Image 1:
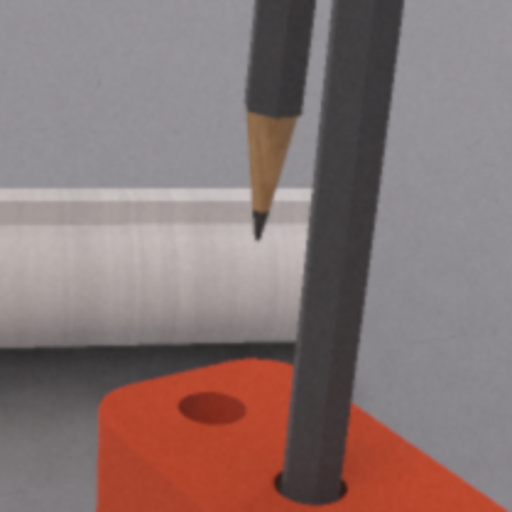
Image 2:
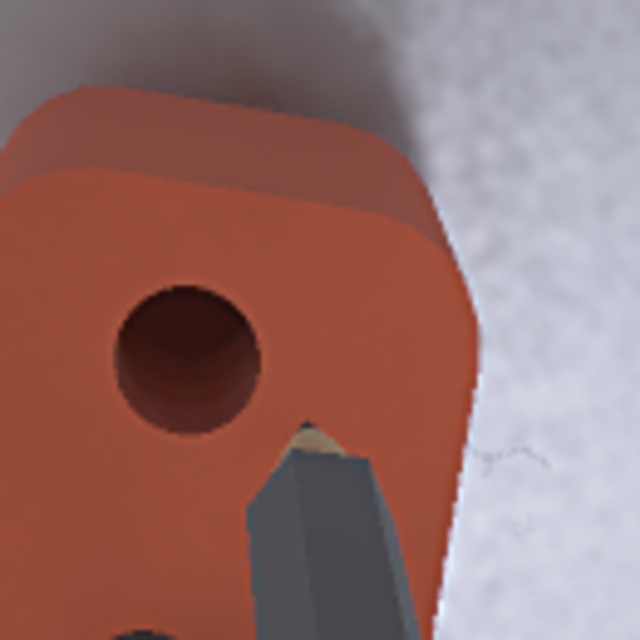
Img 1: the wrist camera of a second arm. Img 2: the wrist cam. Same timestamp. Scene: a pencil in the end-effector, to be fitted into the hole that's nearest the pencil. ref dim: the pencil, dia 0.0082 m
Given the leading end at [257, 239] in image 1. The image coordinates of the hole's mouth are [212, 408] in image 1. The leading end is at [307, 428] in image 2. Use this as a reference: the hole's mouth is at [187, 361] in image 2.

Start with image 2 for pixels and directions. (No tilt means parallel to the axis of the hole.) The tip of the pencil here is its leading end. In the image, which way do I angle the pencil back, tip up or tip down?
Tip down
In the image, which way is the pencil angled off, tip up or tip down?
Tip up
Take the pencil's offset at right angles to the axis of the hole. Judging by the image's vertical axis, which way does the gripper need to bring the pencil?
Down
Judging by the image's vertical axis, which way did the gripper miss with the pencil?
Up
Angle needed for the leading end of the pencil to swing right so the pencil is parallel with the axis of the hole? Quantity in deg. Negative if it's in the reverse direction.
1
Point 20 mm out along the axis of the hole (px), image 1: [221, 276]
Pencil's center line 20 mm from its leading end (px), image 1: [274, 94]
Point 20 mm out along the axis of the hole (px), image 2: [185, 433]
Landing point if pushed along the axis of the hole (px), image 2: [296, 344]
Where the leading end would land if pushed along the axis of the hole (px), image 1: [244, 391]
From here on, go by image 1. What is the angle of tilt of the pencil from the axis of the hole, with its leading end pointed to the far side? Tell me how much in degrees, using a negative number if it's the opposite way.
1
